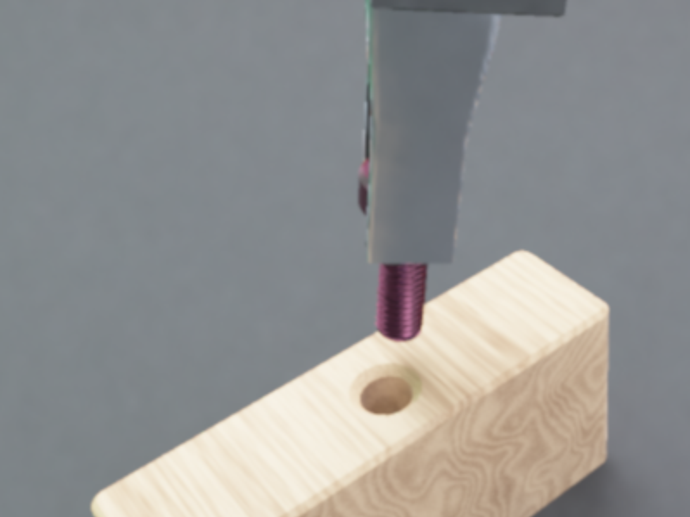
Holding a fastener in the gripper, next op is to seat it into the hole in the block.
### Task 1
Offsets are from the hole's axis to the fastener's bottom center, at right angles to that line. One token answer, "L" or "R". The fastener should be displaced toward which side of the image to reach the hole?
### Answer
L
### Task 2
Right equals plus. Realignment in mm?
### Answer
-5.0 mm
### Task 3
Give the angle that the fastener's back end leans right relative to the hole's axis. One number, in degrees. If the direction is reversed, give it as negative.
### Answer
9
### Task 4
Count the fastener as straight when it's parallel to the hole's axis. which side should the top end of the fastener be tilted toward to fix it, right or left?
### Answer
left
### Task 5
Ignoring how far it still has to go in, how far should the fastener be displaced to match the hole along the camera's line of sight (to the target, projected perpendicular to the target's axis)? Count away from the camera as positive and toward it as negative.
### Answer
-8.6 mm
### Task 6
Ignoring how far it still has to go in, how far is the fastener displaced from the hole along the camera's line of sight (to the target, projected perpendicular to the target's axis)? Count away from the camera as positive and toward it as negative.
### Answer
+8.6 mm
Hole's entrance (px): (385, 389)
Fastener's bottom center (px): (399, 327)
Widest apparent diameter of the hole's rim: 55 px
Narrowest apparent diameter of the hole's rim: 39 px
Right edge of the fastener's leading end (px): (422, 326)
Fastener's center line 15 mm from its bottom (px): (403, 272)
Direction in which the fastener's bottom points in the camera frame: [-0.10, 0.79, 0.61]
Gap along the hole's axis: 8.5 mm
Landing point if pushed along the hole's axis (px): (404, 356)
